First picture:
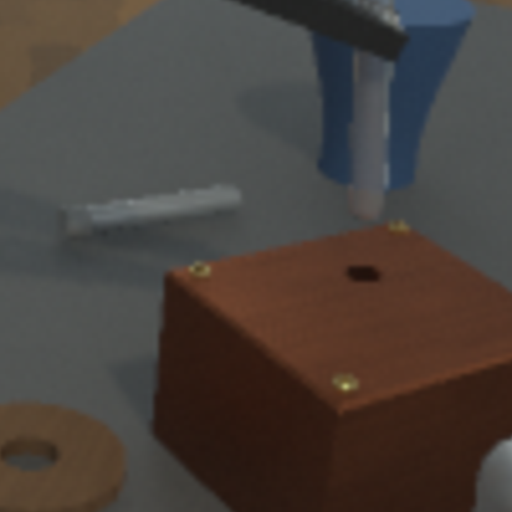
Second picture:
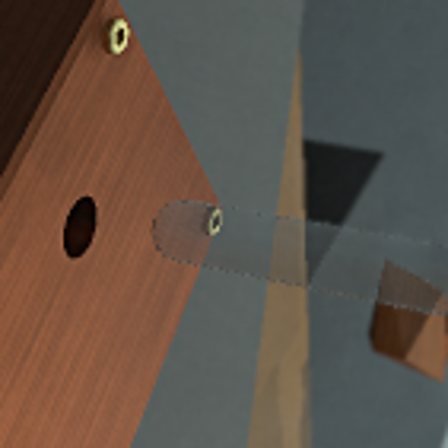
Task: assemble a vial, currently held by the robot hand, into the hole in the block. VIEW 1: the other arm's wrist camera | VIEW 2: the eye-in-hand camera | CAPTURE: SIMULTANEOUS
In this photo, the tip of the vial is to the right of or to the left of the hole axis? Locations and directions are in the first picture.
left

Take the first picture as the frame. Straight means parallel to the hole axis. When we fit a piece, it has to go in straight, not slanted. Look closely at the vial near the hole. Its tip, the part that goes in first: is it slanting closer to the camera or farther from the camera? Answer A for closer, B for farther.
A

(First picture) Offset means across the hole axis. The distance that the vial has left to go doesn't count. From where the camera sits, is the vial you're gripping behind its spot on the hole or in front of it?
Behind
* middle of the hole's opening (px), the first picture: [363, 273]
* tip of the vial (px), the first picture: [365, 218]
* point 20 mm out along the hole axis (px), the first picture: [374, 193]
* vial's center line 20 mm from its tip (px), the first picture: [369, 133]
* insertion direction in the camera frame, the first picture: [-0.06, 0.90, 0.43]
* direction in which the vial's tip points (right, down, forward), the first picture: [0.01, 0.93, 0.36]
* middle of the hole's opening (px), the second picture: [80, 227]
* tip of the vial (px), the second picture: [156, 225]
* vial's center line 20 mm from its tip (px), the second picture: [293, 251]
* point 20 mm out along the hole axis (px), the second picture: [212, 256]
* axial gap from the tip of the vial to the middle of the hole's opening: 12.3 mm
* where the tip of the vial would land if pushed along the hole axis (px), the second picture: [76, 208]
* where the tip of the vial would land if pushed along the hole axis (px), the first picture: [358, 267]

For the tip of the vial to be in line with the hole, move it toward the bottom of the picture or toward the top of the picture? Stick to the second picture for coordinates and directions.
down
